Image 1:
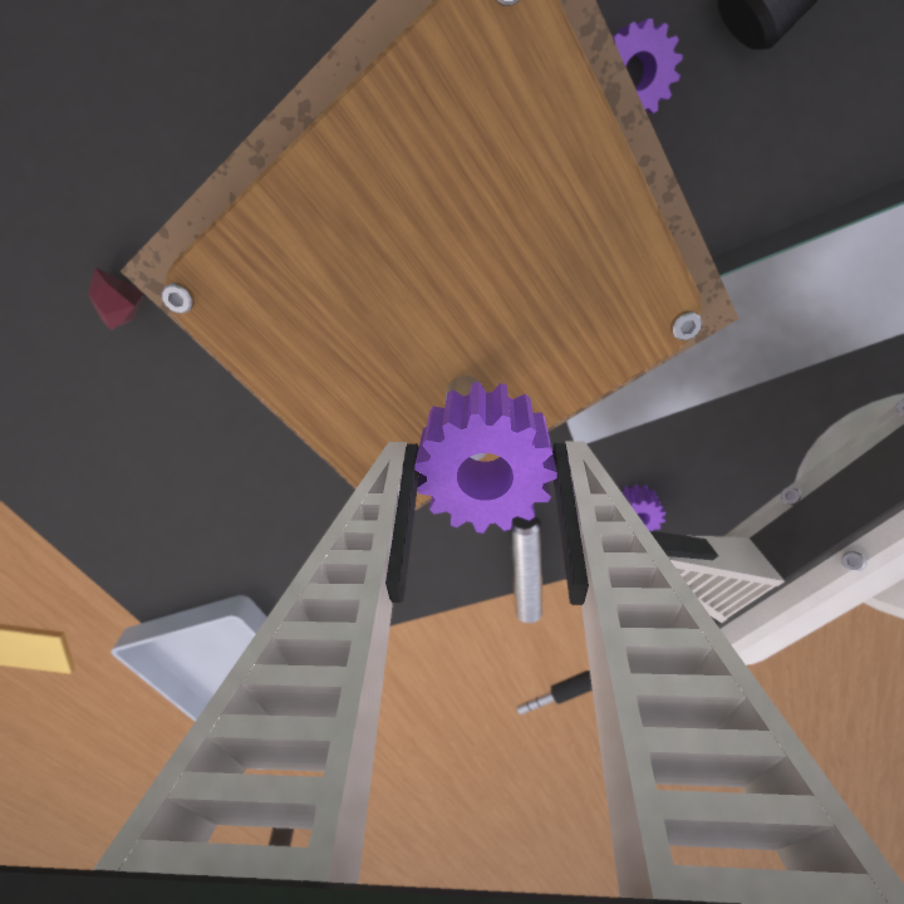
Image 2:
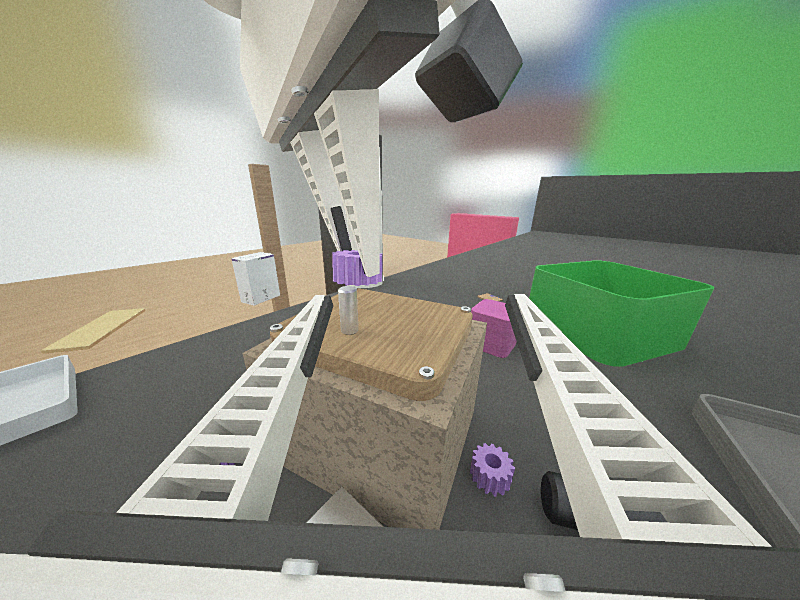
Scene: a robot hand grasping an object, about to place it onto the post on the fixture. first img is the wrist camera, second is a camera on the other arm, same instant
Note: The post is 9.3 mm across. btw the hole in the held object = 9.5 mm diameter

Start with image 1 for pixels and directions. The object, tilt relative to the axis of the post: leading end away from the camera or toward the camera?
Away

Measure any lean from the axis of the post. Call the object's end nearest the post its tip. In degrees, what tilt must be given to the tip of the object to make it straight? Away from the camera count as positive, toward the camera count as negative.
-4°

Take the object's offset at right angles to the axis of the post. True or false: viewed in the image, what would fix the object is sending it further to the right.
False

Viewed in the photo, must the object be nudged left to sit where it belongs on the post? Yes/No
Yes

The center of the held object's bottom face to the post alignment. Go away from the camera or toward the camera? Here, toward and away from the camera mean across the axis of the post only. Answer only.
Away

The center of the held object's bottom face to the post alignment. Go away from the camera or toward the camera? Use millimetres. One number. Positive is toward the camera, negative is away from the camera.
-4
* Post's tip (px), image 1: (467, 446)
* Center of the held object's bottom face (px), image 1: (484, 440)
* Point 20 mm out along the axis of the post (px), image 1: (470, 511)
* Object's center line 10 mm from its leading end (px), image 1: (485, 468)
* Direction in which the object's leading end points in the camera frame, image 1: [0.05, -0.51, 0.86]
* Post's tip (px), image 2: (347, 288)
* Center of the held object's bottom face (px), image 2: (357, 279)
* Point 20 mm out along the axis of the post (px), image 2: (344, 248)
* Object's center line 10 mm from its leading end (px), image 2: (357, 259)
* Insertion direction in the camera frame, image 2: [-0.02, 0.93, 0.37]
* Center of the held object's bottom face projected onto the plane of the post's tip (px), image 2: (358, 289)
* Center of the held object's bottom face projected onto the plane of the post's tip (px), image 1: (483, 427)
